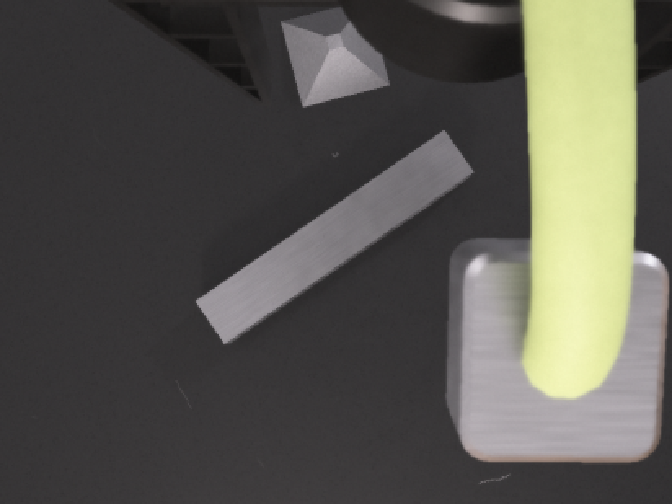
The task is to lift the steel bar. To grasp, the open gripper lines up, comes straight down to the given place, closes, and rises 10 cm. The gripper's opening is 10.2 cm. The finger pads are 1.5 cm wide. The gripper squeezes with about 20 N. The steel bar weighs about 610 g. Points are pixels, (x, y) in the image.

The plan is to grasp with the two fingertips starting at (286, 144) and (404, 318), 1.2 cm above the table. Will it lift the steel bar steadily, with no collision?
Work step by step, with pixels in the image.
Way in: clear.
The fingers overlap it by 1.0 cm from their tips.
Width at the pads: 2.4 cm
Once gripped, the pads press on it head-on.
Weight: about 610 g
Center of mass: (335, 238), 0.6 cm horizontally from the middle of where it's gripped
The pads can hold that.
Answer: Yes
